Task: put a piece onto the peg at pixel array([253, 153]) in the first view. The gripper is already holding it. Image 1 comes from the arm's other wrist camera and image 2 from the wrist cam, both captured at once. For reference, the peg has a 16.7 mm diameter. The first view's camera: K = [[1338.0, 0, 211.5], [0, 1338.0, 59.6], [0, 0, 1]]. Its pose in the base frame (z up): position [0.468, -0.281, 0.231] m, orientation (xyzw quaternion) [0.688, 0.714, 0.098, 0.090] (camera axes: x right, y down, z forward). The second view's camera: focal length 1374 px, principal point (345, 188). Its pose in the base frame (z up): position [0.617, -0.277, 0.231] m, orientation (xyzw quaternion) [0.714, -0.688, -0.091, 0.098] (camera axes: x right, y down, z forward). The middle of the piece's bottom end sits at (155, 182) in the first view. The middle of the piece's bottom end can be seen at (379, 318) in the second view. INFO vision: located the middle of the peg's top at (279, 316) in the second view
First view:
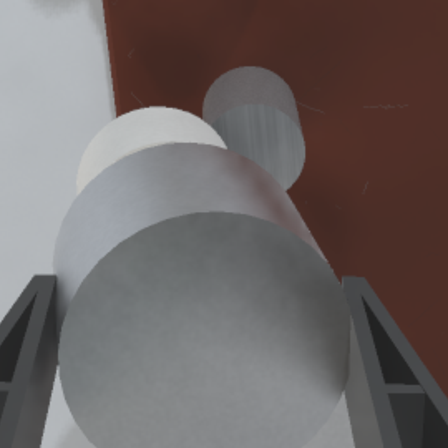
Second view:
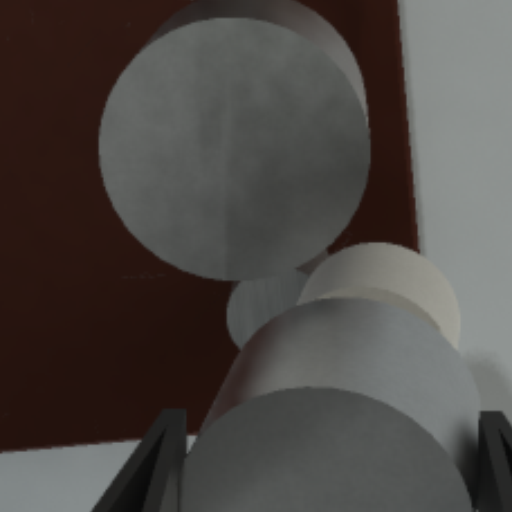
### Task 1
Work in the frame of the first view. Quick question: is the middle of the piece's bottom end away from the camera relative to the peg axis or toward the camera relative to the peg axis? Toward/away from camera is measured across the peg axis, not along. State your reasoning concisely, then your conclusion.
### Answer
The first view: leading end at (155, 182), peg at (253, 153)
The second view: leading end at (379, 318), peg at (279, 316)
Let g be the gap along the axis, d the offset away from the first view's camera, and s the offset to the right in the first view
s ≈ -15.6 mm
In the first view it looks 3.0 mm out along the axis: 0.33 g + 0.94 d + 0.1 s = 3.0
In the second view it looks -1.4 mm out along the axis: 0.36 g - 0.93 d + 0.11 s = -1.4
Solving: g = 7.0 mm, d = 2.4 mm
=> Away
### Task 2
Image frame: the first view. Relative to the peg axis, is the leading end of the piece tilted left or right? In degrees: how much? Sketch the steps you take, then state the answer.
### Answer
Leading end at (155, 182)
50 mm back along its center line: (196, 314)
If it were straight, that would be at (141, 328)
The difference has a component of 55.0 px right
At about 8.27 px/mm, that's 55.0 / 8.27 = 6.7 mm
Its tail end leans asin(6.7 / 50) = 8° that way, so its leading end points left
=> Left, 8°
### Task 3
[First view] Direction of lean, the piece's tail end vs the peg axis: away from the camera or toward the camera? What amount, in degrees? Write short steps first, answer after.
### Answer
If it were straight, the piece would be seen about 21° from end-on
It's seen about 19° from end-on
Its tail end leans 21 - 19 = 2° toward the camera, so its leading end points away from the camera
=> Toward, 2°
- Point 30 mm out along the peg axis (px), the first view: (261, 224)
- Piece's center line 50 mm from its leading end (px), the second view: (334, 479)
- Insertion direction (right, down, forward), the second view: [-0.01, -0.26, 0.96]
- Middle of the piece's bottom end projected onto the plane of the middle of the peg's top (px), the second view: (377, 302)
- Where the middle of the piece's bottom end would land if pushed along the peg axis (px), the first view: (157, 167)
